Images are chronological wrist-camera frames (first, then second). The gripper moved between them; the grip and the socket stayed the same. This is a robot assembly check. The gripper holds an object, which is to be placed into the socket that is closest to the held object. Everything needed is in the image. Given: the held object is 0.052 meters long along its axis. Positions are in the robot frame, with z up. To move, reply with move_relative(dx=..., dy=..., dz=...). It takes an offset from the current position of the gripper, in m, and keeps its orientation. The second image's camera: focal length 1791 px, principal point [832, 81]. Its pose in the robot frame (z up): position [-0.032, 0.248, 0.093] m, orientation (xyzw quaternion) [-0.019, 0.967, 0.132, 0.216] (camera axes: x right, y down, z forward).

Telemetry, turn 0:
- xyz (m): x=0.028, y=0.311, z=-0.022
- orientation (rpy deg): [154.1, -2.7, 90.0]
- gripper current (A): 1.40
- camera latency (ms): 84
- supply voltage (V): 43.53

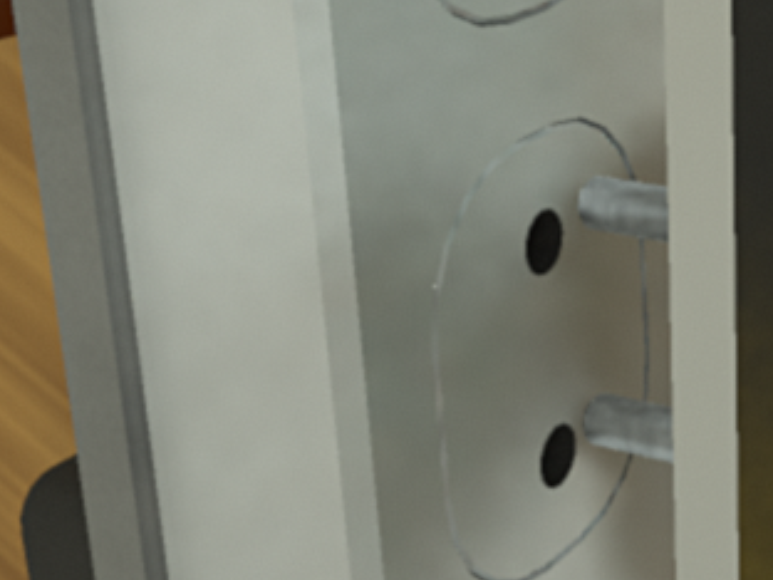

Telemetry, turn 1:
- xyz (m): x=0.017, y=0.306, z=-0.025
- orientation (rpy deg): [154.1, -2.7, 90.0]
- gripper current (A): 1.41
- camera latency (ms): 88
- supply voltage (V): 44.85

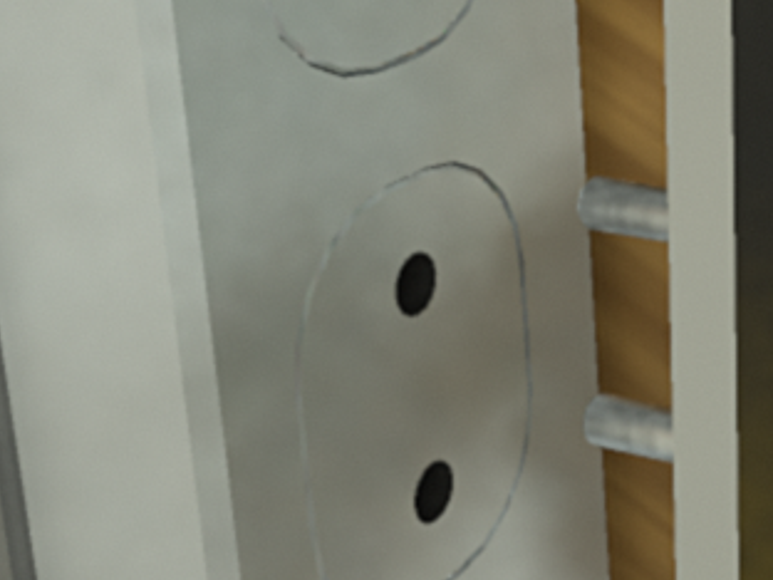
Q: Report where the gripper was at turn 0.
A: x=0.028, y=0.311, z=-0.022
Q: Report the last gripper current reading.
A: 1.41 A
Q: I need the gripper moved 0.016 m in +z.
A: move_relative(dx=0.000, dy=0.000, dz=0.016)
